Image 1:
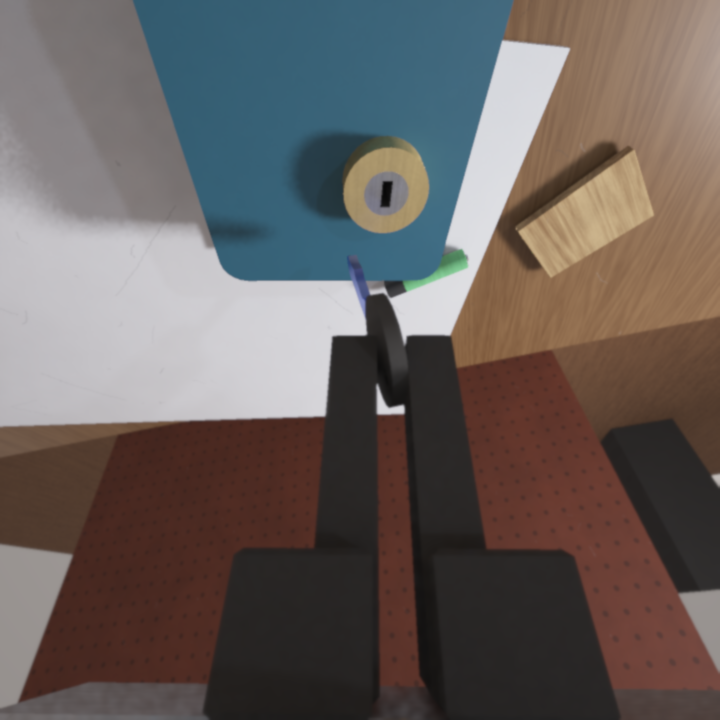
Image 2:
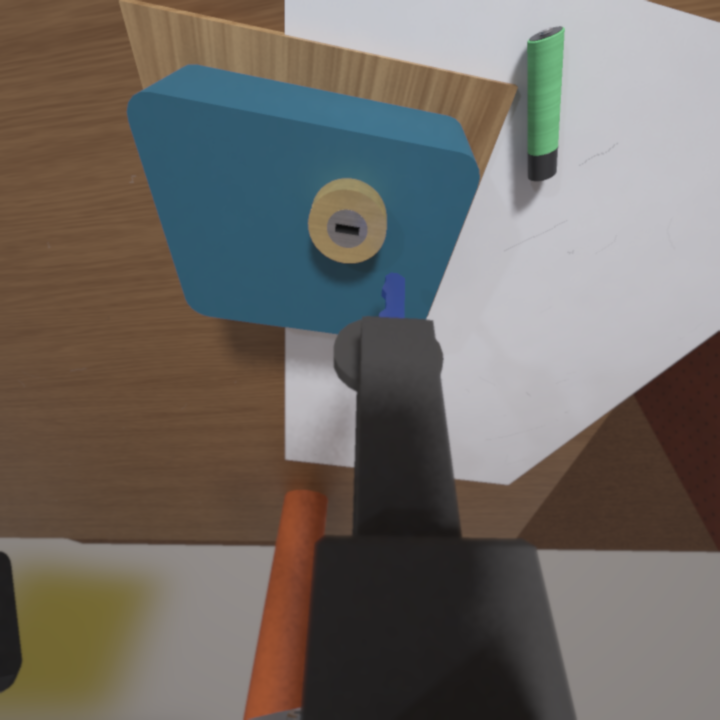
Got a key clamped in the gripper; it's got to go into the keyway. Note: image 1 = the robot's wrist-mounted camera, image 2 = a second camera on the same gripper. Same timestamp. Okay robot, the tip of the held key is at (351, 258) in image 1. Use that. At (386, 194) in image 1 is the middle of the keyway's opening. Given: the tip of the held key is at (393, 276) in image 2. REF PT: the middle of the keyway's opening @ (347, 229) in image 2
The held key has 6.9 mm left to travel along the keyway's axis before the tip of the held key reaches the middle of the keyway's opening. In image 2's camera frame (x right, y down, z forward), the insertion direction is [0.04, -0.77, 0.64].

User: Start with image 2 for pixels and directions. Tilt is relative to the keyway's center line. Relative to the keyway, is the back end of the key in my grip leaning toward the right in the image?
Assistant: No

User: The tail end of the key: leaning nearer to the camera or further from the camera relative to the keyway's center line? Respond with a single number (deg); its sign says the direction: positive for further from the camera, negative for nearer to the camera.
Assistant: -8.4

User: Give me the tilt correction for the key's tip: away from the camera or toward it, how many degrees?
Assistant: Toward the camera, 8.4°

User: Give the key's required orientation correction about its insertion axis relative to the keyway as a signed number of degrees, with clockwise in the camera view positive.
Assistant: 4.7°

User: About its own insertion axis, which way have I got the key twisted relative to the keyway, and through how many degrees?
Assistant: Counterclockwise, through 4.7 degrees.

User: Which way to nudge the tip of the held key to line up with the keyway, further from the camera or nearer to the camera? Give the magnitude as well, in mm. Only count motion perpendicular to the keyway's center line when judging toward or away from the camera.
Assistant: nearer, 12.6 mm

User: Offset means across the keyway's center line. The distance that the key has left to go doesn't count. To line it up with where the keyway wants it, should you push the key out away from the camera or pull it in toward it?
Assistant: Pull in

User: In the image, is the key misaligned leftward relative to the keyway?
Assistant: No
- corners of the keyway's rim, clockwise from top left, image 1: (382, 180), (393, 181), (390, 207), (380, 207)
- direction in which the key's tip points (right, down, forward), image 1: [-0.23, -0.74, 0.63]
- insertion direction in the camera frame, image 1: [-0.09, -0.80, 0.59]
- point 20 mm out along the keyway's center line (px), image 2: (342, 264)
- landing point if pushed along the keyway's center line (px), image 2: (393, 265)
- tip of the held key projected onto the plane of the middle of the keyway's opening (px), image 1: (350, 246)
